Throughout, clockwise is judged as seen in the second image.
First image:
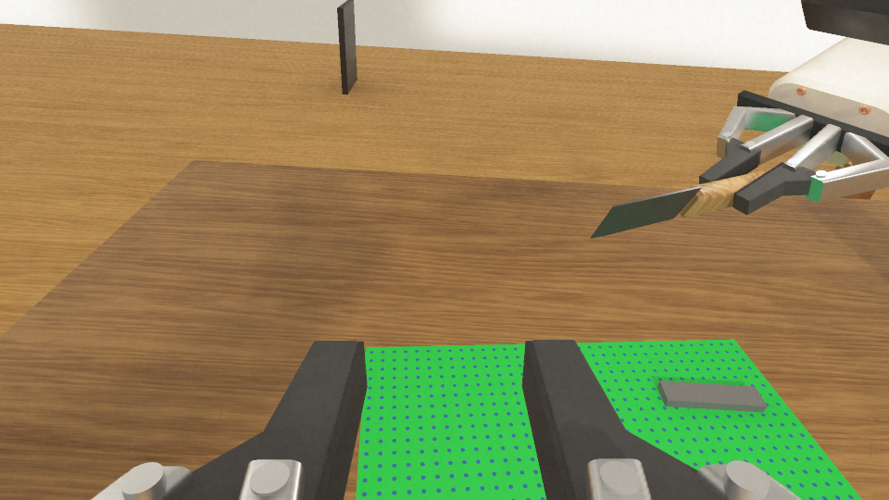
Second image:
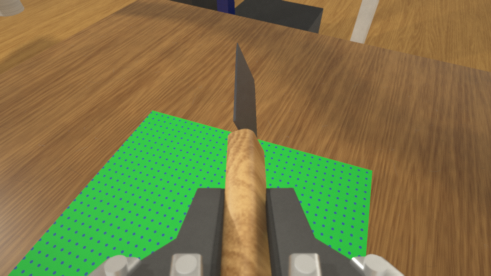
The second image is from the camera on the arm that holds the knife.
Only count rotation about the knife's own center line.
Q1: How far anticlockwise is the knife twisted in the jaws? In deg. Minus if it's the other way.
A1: 21
